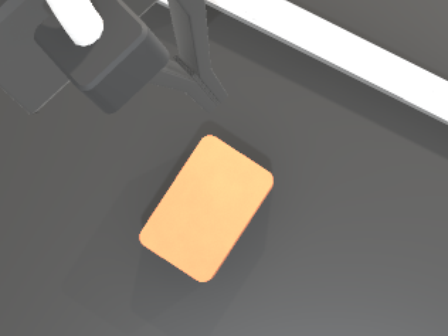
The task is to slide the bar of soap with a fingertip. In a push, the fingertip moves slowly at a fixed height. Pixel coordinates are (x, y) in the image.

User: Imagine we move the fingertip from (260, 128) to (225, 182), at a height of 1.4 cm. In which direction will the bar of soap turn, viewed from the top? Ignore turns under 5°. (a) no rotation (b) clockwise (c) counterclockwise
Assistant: a
